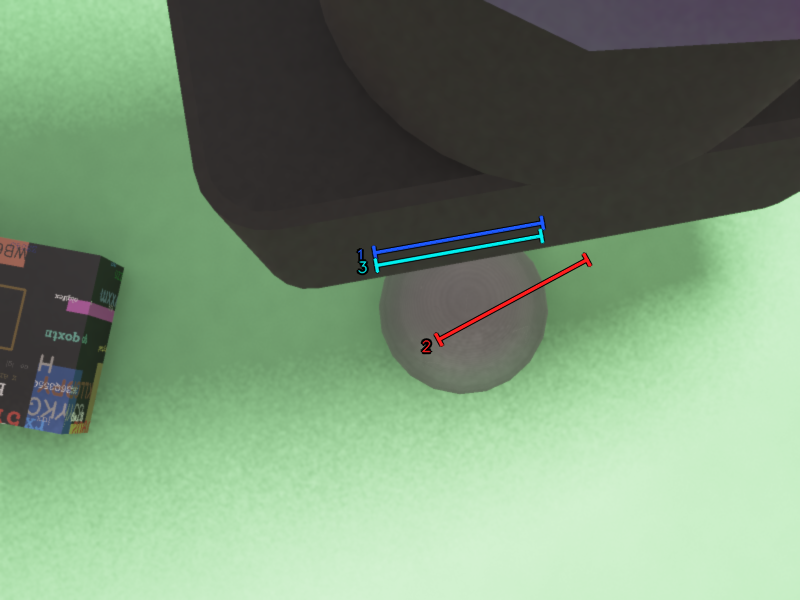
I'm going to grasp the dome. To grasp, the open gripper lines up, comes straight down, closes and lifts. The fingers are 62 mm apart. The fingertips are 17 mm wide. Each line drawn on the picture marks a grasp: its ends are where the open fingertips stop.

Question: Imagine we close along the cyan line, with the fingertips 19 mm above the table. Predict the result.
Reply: It slips out of the fingers as they lift.
